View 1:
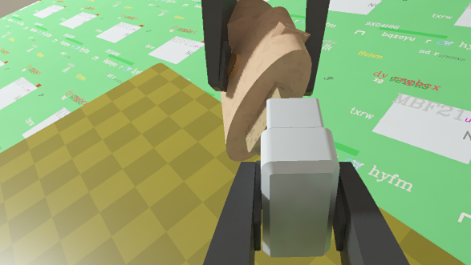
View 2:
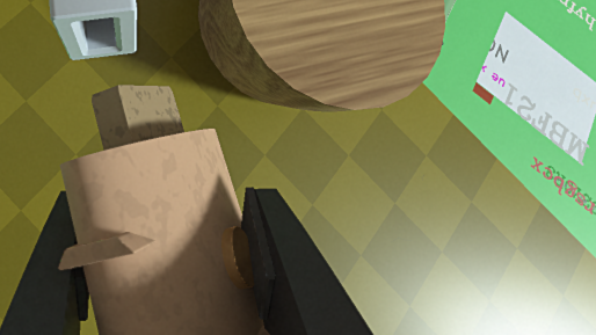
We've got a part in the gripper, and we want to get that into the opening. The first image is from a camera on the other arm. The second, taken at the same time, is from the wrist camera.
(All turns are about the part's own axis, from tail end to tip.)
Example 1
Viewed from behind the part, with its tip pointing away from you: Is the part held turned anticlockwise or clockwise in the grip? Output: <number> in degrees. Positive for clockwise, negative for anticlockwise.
-28

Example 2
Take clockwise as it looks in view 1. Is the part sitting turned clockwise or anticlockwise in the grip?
clockwise

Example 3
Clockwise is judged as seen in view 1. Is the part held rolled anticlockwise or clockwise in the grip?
clockwise
